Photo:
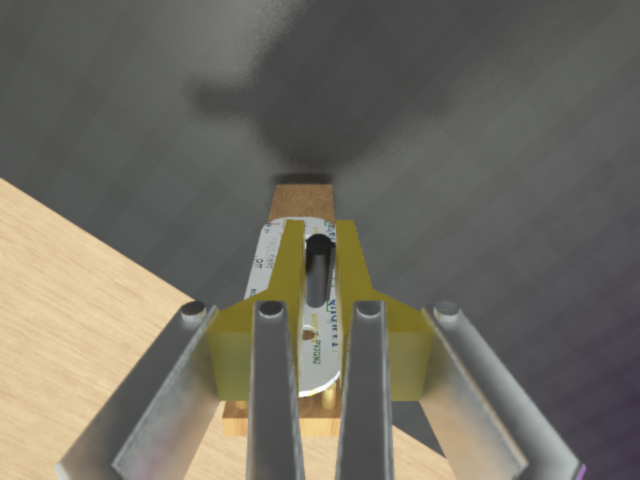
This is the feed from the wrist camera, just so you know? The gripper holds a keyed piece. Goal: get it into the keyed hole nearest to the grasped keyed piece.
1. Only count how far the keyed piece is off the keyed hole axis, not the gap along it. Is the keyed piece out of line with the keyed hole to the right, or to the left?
right
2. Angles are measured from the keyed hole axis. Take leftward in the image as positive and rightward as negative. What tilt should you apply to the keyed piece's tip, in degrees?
-2°
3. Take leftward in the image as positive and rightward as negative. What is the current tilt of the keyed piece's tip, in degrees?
2°
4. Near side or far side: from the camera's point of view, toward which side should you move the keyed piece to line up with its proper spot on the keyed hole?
Far side
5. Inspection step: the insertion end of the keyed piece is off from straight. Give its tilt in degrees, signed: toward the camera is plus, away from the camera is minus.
-25°
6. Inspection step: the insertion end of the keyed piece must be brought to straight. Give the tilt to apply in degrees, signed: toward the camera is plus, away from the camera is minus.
25°
